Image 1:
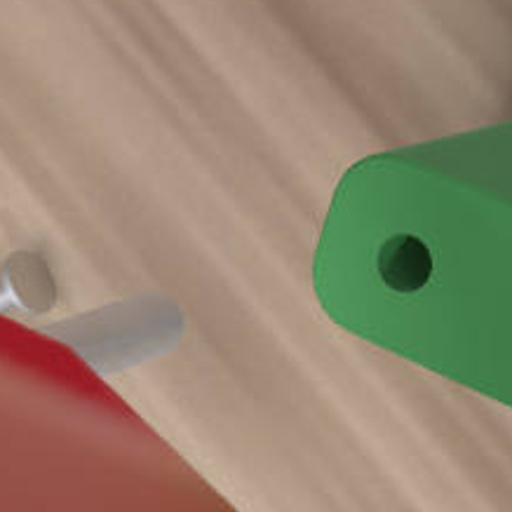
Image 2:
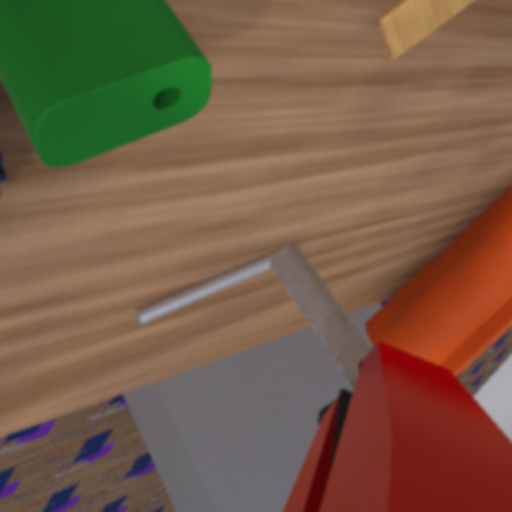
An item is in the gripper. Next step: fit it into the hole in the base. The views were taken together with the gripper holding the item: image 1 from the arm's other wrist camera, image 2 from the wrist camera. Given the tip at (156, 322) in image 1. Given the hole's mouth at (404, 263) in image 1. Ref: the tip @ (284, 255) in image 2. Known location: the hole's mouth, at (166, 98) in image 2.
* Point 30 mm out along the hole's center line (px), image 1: (234, 320)
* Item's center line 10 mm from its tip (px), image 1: (81, 349)
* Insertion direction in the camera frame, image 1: [0.64, -0.23, 0.74]
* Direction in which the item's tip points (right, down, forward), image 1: [0.66, -0.25, 0.71]
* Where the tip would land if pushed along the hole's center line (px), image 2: (180, 94)
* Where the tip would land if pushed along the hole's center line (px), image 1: (381, 250)
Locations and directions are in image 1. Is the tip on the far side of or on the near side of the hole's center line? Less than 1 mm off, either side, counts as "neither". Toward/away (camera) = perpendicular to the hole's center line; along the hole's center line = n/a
Far side
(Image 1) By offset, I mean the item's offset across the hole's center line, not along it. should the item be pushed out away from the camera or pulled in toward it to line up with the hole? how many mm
pulled in toward the camera, 1.8 mm
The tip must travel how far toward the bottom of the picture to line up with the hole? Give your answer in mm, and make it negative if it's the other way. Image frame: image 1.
1.8
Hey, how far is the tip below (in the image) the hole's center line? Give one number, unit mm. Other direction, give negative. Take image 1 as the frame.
-1.8
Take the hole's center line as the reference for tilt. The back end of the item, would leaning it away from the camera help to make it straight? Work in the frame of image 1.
No
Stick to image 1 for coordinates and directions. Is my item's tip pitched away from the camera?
No.
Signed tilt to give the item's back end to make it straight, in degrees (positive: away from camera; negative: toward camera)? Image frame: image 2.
+1.6°
